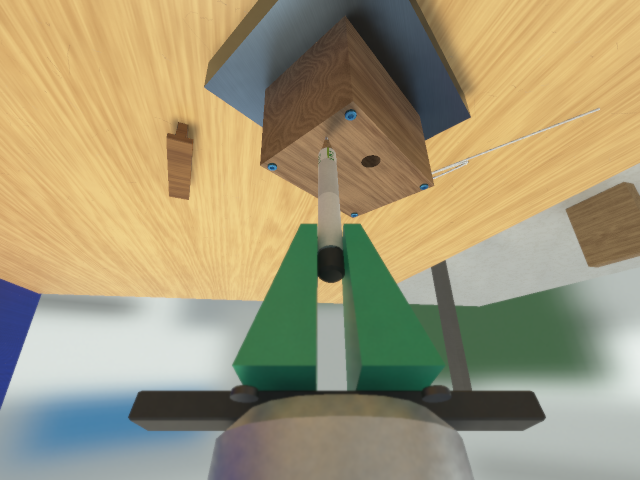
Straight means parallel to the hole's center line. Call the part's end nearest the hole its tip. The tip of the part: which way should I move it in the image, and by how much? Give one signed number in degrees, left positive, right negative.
-2°

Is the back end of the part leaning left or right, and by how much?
Right, 2°

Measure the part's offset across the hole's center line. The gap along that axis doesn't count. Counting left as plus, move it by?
-24.7 mm

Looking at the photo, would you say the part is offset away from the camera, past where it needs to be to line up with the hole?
No

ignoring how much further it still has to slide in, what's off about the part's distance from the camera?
it's too close

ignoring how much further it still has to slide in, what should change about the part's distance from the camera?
make it farther

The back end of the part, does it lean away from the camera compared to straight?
No

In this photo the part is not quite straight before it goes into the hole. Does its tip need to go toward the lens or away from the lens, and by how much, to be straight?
Toward the lens, 22°
